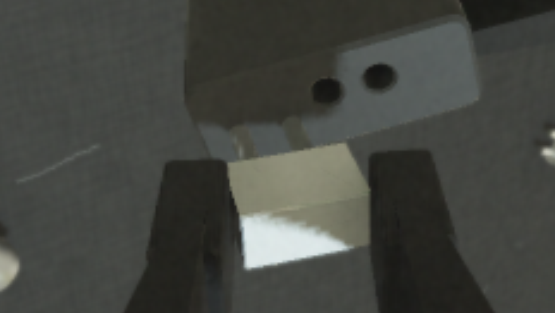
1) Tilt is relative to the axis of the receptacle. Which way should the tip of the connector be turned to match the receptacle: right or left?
Right

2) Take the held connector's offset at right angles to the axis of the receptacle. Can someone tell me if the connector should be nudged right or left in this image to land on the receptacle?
It should be nudged right.

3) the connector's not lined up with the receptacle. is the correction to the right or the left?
to the right

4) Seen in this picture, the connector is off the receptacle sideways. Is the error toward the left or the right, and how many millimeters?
Toward the left, 13.7 mm

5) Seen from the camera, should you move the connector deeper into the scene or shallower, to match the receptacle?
Shallower

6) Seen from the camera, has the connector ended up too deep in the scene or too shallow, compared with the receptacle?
Too deep

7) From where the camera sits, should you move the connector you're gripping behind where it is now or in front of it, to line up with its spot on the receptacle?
In front

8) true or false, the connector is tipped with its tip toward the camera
false

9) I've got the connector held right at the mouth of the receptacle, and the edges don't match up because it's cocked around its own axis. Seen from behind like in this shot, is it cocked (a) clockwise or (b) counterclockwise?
a
